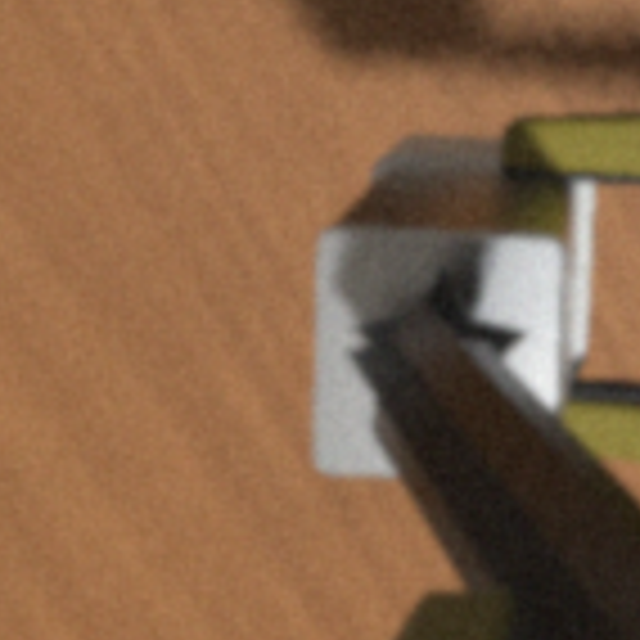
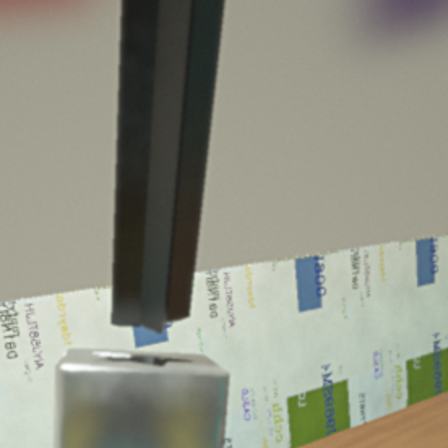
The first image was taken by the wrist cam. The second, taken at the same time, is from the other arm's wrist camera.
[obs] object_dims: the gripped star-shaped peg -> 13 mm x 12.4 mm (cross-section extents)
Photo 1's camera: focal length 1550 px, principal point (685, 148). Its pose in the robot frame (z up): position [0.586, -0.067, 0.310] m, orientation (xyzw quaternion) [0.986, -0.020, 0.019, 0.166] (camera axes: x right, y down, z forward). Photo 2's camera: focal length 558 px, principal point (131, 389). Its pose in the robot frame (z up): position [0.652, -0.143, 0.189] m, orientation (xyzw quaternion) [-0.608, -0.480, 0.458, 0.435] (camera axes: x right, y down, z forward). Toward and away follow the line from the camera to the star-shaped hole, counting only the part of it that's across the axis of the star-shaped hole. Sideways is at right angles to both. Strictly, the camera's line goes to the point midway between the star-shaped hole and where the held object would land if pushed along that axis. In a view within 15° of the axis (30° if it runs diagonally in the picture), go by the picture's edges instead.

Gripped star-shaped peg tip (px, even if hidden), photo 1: (414, 367)
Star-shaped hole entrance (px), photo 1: (438, 357)
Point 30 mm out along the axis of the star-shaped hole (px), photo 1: (388, 465)
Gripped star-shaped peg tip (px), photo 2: (146, 319)
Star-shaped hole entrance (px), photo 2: (139, 358)
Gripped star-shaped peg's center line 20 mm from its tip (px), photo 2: (155, 185)
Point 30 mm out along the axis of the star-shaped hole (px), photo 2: (150, 154)
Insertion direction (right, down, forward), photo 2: [-0.05, 0.98, 0.18]
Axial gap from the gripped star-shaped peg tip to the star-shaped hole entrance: 6.0 mm
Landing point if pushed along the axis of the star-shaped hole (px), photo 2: (144, 357)
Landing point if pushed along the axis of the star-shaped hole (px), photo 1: (423, 349)
